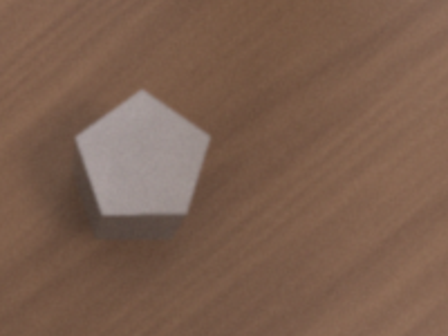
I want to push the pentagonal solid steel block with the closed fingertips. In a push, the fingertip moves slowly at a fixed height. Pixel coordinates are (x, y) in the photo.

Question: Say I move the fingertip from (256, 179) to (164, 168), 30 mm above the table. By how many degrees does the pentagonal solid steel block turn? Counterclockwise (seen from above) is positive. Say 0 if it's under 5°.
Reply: 0
